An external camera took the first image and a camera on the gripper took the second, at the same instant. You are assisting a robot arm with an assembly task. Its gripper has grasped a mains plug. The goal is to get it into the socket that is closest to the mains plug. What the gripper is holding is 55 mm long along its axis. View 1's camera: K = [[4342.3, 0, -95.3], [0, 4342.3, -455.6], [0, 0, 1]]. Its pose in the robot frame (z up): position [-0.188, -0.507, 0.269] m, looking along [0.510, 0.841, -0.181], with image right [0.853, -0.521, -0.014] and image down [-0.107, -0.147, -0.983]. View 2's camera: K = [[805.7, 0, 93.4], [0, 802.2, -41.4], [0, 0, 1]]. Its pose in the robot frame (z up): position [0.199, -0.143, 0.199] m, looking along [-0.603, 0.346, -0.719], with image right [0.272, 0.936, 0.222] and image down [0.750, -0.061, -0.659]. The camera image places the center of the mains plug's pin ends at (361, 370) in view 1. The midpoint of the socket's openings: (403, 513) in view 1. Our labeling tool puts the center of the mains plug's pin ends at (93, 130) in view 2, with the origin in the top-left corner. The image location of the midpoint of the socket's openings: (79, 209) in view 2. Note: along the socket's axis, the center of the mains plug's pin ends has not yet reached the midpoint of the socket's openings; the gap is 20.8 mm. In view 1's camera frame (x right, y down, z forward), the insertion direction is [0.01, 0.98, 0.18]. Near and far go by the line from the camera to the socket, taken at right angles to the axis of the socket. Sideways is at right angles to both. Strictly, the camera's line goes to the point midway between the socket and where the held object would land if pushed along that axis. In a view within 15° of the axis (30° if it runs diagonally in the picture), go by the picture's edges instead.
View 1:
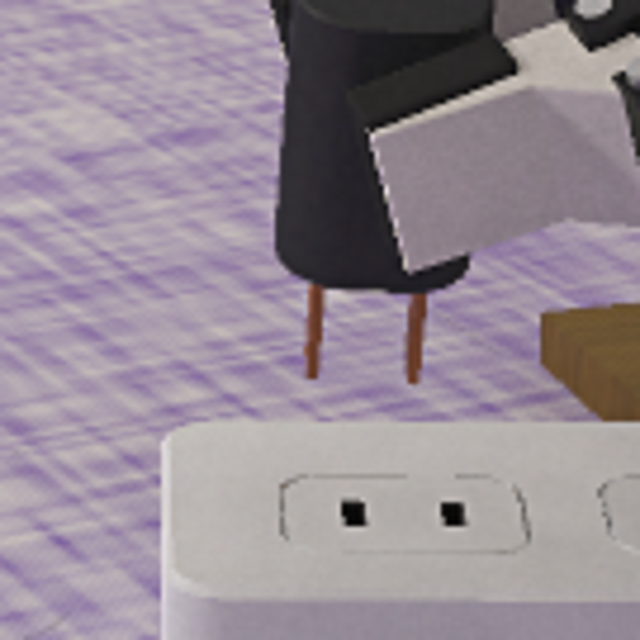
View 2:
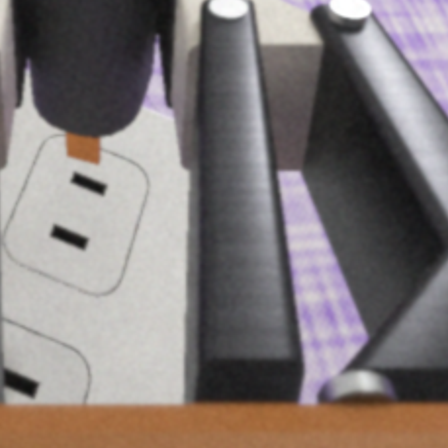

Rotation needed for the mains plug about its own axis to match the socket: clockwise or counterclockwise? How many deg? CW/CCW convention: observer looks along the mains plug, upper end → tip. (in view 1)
Clockwise, 1 deg

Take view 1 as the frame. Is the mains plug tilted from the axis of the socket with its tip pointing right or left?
Left

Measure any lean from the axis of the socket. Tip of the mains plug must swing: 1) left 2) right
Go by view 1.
2

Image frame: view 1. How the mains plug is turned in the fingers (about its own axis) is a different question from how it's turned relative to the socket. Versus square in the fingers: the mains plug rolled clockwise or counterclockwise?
Clockwise

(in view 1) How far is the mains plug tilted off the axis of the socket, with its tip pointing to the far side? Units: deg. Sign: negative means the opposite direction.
12

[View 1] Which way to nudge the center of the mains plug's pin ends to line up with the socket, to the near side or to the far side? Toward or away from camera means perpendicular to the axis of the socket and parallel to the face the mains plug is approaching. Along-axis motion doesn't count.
Far side

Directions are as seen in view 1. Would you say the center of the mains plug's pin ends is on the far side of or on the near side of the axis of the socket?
Near side
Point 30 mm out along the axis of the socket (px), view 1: (404, 290)
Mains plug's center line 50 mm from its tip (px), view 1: (391, 23)
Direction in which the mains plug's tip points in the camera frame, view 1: [-0.03, 0.92, 0.39]
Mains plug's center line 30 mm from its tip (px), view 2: (93, 34)
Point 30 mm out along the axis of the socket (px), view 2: (114, 137)
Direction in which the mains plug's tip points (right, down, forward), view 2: [0.00, 0.68, 0.73]
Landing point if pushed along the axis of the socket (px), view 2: (71, 179)
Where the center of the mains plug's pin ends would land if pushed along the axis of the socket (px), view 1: (360, 524)
